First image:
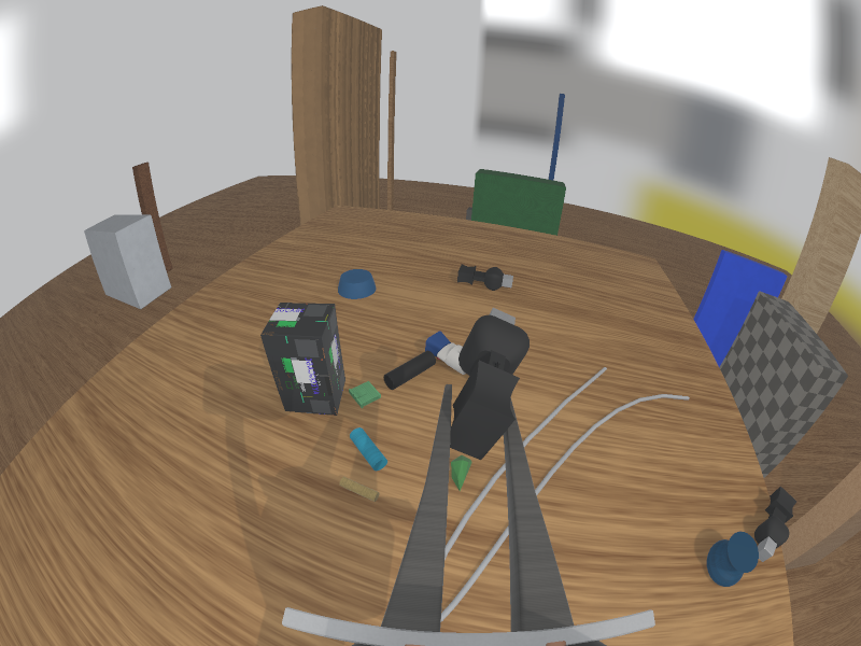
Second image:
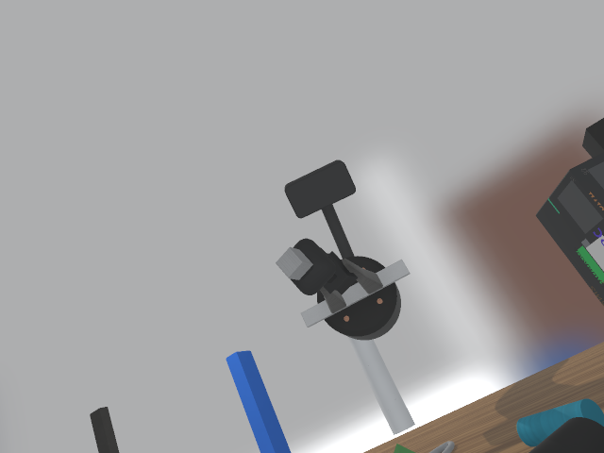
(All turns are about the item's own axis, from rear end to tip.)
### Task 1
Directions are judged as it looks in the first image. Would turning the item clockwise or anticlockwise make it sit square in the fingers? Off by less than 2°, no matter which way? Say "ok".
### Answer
anticlockwise
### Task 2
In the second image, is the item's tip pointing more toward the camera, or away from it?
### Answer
toward
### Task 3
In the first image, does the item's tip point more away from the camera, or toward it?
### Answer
away
